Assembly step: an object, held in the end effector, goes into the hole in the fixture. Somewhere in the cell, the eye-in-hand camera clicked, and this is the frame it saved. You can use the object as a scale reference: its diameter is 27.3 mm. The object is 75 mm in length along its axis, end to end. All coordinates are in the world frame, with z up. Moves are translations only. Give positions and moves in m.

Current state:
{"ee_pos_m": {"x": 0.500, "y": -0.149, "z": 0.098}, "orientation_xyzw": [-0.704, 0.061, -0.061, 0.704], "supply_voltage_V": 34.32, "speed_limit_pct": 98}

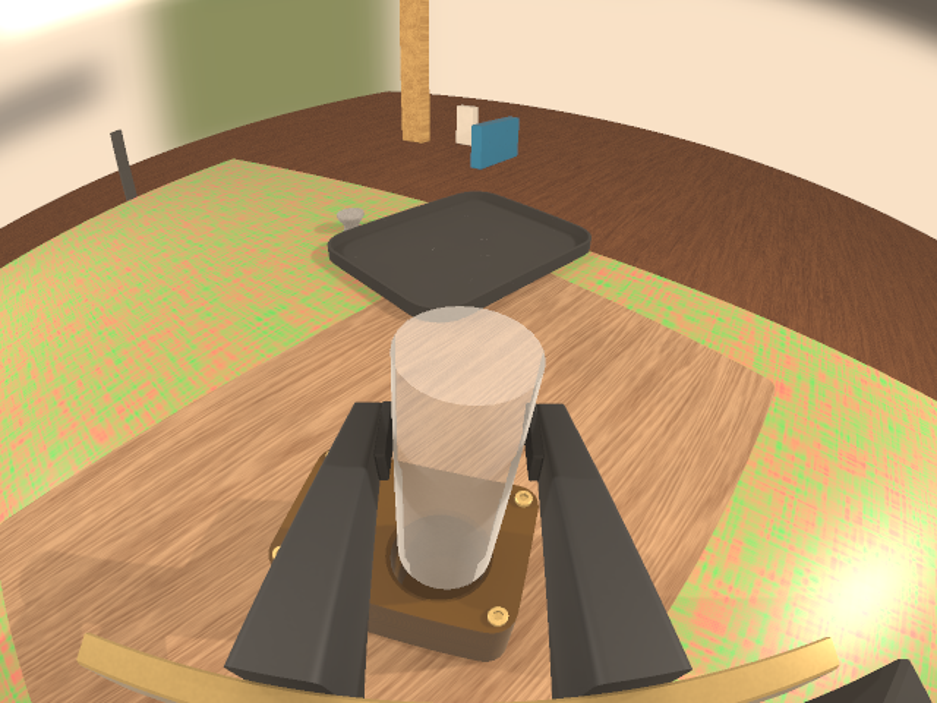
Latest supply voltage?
34.32 V

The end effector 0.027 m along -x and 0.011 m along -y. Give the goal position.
{"x": 0.473, "y": -0.160, "z": 0.098}
